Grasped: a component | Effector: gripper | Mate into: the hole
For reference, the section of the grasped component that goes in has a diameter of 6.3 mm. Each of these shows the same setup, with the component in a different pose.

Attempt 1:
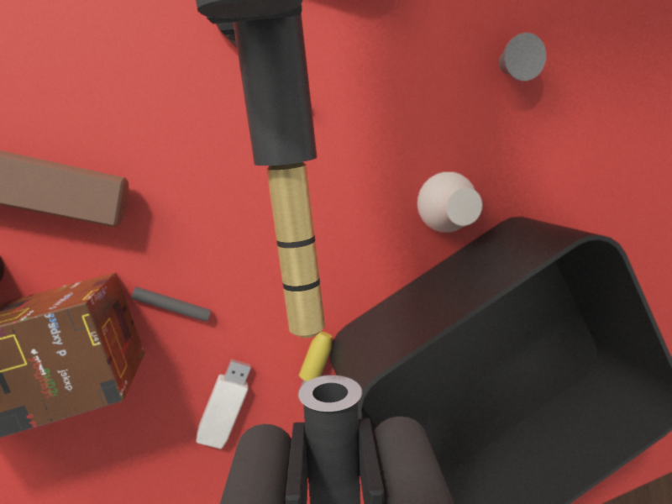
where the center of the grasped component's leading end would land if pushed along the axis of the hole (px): (312, 409)
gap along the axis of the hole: 15.9 mm

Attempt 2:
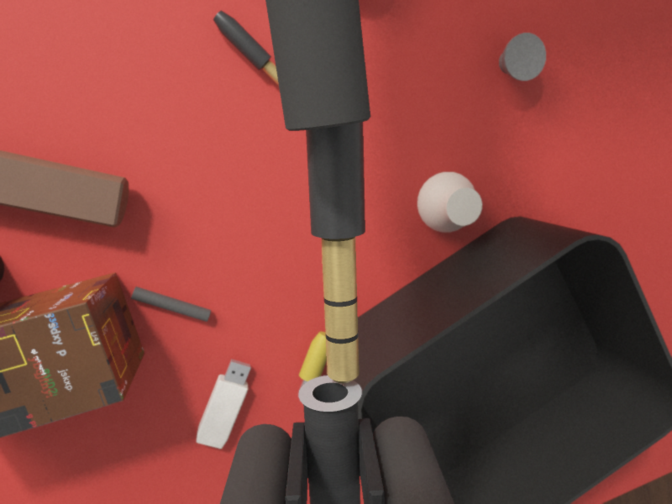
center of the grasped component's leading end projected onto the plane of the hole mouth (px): (343, 383)
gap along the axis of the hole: 1.5 mm
